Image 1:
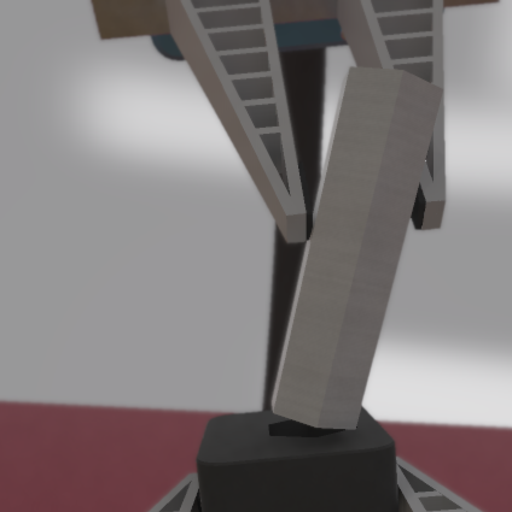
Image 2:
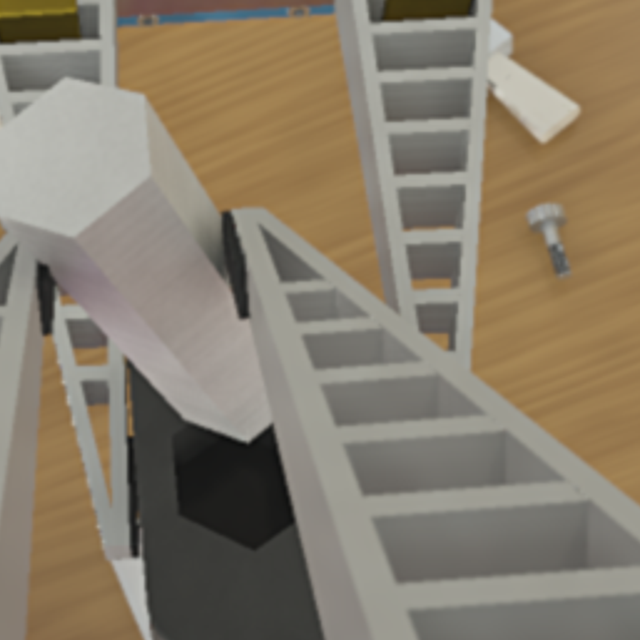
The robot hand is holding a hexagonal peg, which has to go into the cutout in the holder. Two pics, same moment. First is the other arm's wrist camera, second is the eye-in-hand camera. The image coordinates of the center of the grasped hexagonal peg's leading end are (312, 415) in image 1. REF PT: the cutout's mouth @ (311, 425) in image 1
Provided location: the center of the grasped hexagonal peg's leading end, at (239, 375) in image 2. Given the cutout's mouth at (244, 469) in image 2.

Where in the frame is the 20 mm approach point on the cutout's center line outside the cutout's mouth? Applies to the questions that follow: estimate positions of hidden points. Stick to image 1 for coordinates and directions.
(305, 346)
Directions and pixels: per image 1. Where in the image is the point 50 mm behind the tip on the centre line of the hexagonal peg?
(366, 187)
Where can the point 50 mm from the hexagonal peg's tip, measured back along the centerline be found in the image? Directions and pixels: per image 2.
(128, 231)
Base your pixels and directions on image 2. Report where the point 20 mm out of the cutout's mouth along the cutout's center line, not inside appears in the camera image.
(248, 426)
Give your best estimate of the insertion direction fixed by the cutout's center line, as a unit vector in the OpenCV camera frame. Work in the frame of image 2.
[0.08, 0.51, 0.86]
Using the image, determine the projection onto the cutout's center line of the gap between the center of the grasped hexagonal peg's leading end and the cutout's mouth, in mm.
5 mm
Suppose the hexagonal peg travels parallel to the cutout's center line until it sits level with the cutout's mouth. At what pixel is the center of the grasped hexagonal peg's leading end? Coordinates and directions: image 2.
(238, 387)
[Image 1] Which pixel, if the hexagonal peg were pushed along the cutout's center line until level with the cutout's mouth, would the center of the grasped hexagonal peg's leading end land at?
(314, 438)
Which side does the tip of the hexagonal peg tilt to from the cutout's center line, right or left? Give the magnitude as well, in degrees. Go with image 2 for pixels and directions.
right, 17°
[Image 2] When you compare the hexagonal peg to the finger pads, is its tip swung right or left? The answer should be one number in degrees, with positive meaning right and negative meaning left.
17
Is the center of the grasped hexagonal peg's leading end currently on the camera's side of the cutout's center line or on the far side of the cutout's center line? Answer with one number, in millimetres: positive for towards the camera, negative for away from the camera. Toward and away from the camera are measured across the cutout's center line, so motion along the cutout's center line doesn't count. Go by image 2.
-13
